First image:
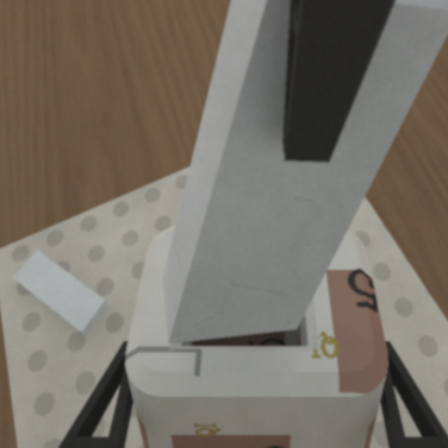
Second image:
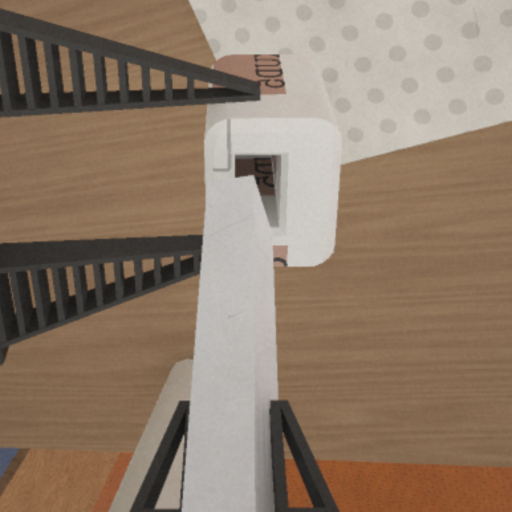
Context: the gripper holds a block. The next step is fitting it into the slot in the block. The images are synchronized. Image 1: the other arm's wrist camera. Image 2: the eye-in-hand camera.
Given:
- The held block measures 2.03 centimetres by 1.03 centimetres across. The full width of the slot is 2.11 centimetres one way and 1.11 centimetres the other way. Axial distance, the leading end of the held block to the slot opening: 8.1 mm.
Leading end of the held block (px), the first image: (228, 303)
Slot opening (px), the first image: (245, 309)
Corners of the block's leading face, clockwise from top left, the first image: (162, 278), (280, 269), (296, 329), (168, 344)
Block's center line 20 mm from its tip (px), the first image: (258, 223)
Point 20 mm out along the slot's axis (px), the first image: (243, 232)
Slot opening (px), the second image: (257, 195)
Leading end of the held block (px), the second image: (241, 208)
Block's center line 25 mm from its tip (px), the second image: (239, 312)
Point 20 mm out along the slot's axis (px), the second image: (261, 253)
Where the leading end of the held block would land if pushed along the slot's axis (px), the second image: (240, 187)
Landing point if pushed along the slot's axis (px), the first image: (230, 333)
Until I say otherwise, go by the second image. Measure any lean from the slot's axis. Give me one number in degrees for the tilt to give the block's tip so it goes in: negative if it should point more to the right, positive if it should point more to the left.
+2°
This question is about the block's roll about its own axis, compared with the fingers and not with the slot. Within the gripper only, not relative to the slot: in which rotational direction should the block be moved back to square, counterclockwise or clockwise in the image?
Clockwise
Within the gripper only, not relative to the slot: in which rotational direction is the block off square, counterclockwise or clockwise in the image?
Counterclockwise
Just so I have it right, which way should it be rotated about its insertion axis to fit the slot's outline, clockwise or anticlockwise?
Clockwise
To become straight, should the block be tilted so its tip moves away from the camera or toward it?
It should be tilted so its tip moves away from the camera.
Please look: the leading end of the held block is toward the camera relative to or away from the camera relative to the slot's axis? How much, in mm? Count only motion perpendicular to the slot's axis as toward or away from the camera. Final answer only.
2.6 mm toward
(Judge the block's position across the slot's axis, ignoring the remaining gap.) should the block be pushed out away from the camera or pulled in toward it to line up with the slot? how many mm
pushed out away from the camera, 2.6 mm
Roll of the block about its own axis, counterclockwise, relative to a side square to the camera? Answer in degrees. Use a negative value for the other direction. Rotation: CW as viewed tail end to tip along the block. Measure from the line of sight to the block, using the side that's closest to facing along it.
+14
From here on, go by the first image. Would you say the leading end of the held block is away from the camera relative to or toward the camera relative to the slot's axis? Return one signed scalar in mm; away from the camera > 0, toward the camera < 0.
-4.0
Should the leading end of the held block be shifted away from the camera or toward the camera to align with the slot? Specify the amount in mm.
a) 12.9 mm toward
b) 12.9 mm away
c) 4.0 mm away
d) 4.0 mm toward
c
